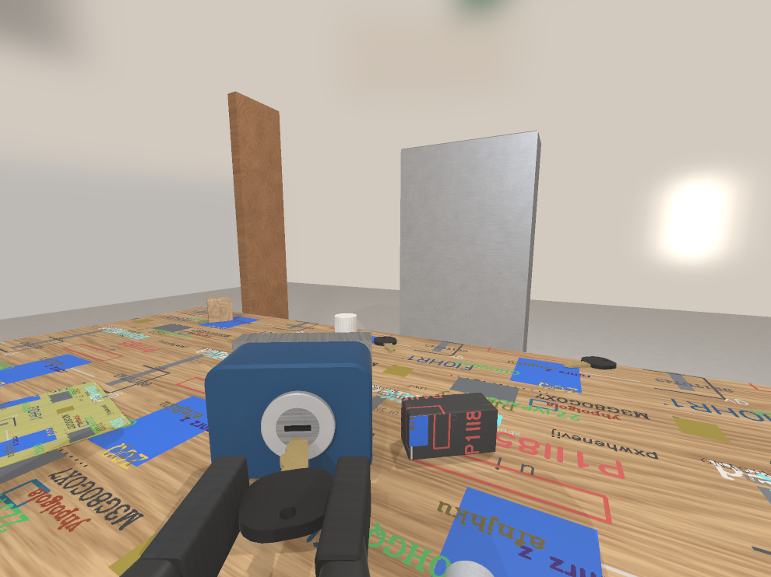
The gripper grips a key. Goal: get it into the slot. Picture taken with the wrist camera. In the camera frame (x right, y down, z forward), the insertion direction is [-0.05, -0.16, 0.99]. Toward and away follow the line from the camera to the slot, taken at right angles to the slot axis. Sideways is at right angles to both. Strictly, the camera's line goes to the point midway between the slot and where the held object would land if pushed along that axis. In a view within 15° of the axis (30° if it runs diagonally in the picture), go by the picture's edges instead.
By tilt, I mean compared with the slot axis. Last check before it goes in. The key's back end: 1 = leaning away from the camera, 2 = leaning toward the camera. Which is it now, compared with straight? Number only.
2
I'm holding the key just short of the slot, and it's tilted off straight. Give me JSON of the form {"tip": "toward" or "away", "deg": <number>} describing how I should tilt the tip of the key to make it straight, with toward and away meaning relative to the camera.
{"tip": "toward", "deg": 9}
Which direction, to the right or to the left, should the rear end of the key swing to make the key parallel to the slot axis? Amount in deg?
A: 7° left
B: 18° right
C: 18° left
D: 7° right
A
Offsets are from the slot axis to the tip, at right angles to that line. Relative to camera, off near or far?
Far
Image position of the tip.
(294, 440)
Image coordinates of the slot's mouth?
(297, 428)
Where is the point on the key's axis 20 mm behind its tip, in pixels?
(291, 474)
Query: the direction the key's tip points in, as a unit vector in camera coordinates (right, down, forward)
[-0.22, -0.06, 0.97]
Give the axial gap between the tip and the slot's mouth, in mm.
2.5 mm
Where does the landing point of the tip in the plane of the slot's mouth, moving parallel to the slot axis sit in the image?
(296, 436)
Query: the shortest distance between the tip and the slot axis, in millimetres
3.0 mm
